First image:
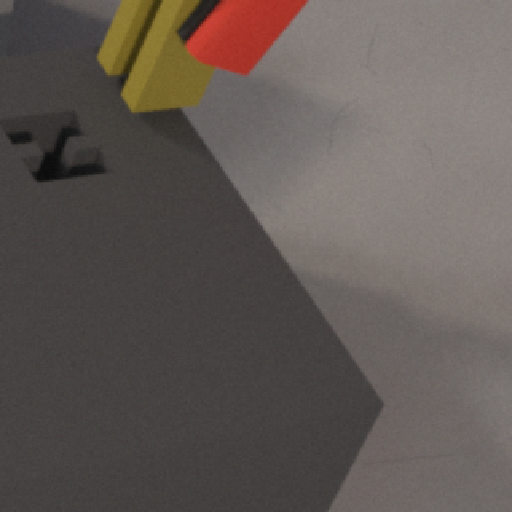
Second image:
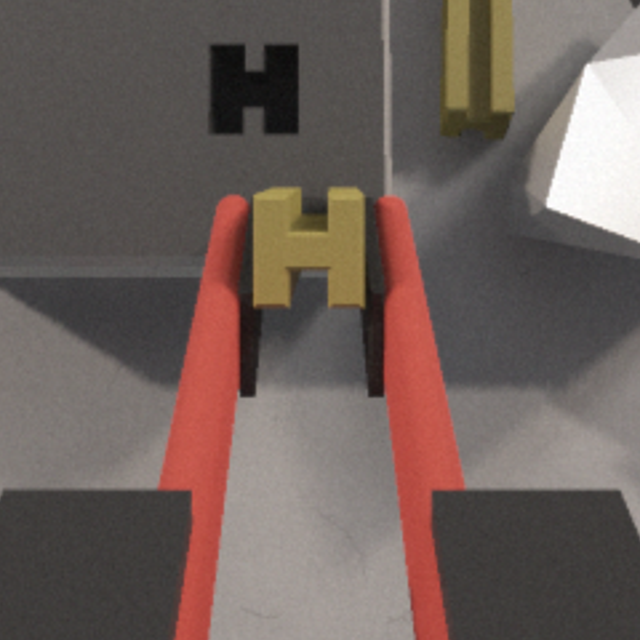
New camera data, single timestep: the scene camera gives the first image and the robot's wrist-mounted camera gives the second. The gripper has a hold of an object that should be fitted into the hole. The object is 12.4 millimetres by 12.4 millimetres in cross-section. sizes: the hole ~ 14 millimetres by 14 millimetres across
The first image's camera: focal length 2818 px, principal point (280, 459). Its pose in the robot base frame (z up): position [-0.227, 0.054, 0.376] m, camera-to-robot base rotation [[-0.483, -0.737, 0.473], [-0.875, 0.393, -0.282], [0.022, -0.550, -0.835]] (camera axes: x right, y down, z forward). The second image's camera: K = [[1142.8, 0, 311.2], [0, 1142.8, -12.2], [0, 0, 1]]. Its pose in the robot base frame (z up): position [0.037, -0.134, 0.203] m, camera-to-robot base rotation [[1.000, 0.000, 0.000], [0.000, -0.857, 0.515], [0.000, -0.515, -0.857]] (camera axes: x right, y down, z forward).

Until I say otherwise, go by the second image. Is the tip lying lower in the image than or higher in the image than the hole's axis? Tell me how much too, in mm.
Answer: Lower, 21.3 mm
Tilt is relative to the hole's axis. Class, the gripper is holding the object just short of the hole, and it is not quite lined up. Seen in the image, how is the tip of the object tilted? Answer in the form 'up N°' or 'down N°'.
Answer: up 2°
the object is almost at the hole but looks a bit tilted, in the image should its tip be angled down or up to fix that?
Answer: its tip should be angled down.
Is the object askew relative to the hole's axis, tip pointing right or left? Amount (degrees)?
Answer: Right, 1°
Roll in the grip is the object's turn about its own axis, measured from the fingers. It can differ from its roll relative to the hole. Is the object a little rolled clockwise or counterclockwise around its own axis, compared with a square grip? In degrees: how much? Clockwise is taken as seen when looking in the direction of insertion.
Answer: 0°
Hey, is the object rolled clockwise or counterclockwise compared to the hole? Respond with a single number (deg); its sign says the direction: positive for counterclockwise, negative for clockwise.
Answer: 0
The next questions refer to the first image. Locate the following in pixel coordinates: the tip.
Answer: (146, 84)
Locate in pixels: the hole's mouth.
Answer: (56, 145)
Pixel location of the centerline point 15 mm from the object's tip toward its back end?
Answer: (178, 13)
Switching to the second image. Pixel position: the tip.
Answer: (315, 229)
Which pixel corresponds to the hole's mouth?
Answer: (253, 88)
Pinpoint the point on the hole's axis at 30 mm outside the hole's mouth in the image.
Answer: (242, 66)
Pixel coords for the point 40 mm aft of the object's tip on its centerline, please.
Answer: (309, 248)
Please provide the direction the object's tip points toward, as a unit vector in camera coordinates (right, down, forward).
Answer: [0.02, 0.15, 0.99]
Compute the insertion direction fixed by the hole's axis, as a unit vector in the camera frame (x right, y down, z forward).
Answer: [0.00, 0.18, 0.98]
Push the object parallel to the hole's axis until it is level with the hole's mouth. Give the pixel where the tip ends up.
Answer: (315, 228)
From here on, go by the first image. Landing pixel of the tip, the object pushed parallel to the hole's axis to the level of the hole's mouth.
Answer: (144, 89)
